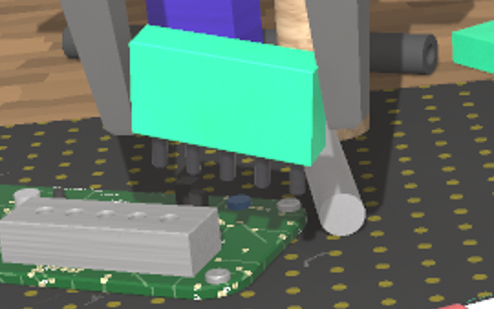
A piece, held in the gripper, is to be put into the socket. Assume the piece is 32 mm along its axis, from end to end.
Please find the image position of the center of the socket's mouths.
(105, 214)

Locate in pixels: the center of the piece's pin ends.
(227, 177)

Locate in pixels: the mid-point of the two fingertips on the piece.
(233, 128)

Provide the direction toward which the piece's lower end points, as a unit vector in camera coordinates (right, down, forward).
[0.09, 0.85, 0.52]

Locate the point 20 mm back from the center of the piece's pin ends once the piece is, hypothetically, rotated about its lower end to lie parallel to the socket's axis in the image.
(218, 91)

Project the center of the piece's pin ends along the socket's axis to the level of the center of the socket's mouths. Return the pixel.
(232, 223)

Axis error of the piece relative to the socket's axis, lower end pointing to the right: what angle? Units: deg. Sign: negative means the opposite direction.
-4.3

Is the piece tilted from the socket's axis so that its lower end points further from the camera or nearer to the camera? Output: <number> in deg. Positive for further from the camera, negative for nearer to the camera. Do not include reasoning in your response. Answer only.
+11.4

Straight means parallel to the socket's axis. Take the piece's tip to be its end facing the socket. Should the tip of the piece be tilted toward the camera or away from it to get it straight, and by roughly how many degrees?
Toward the camera, 11.4°

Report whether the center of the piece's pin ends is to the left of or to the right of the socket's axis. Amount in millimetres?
right, 28.0 mm

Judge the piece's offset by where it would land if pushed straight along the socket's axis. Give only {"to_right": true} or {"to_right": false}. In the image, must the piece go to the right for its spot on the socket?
{"to_right": false}

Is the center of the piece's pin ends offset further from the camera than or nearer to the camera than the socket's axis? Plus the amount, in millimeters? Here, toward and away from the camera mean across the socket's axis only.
nearer, 14.6 mm
